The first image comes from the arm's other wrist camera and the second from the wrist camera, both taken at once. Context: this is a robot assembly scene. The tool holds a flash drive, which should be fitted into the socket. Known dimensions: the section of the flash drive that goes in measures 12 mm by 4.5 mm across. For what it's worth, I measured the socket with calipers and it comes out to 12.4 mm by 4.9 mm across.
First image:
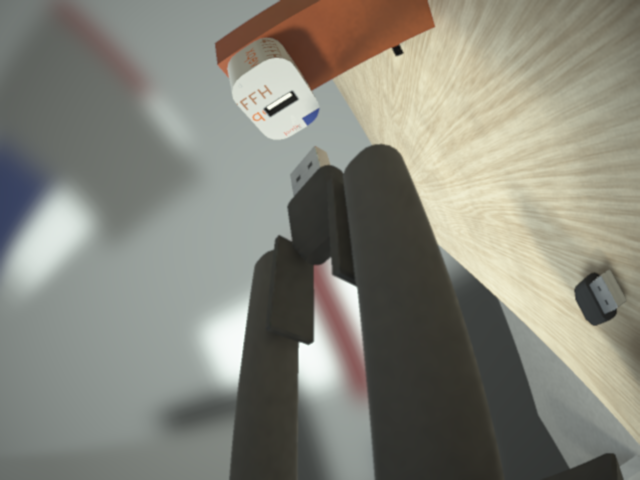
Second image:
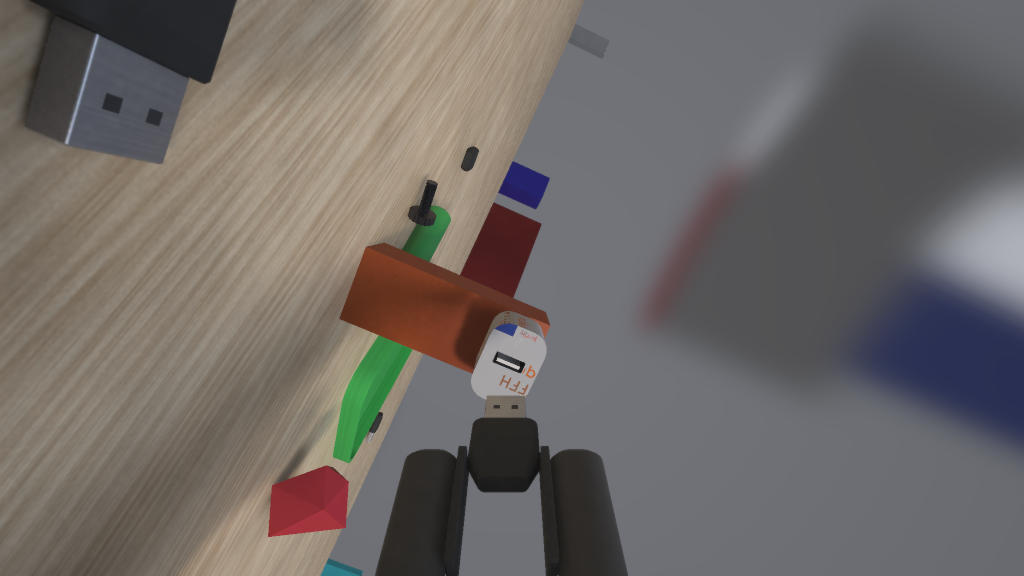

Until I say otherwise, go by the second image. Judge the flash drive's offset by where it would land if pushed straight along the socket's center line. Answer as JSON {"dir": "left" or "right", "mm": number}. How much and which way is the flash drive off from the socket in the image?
{"dir": "left", "mm": 0.7}
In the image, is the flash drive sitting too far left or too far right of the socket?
Left
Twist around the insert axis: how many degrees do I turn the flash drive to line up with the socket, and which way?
23.7°, clockwise
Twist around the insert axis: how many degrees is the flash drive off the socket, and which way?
23.7°, counterclockwise
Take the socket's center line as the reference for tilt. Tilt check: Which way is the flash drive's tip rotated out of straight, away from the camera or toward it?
The tip is rotated 9.9° toward the camera.
